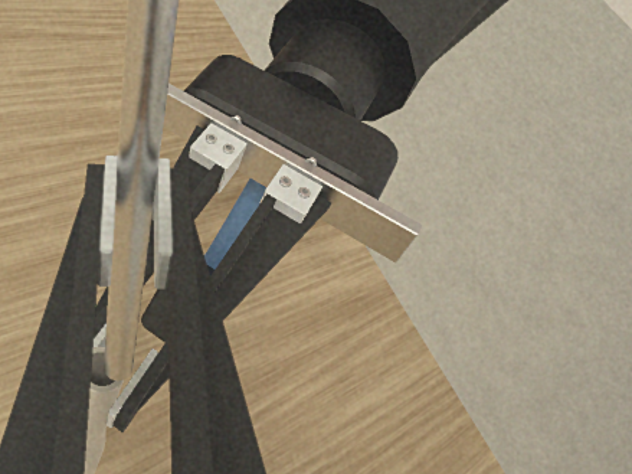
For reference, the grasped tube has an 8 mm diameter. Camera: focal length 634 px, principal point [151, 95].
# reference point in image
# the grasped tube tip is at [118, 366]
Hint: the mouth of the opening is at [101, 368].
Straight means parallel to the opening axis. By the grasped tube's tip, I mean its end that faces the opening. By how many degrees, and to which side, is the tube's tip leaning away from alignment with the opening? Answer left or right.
7 degrees, right

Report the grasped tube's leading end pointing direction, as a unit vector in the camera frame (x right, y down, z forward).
[-0.08, 0.77, 0.63]

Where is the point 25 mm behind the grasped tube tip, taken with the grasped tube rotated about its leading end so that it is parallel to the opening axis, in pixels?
[136, 314]

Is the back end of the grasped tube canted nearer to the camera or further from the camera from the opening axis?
nearer

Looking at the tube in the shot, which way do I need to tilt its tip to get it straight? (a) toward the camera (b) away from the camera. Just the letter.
a

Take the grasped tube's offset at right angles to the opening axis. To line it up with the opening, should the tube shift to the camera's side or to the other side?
the other side

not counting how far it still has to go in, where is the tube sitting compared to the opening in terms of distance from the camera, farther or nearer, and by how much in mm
nearer, 0.9 mm

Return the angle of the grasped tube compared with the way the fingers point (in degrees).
90

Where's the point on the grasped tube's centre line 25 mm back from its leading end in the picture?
[123, 316]

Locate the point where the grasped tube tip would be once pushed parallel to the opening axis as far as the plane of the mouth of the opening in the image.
[114, 376]
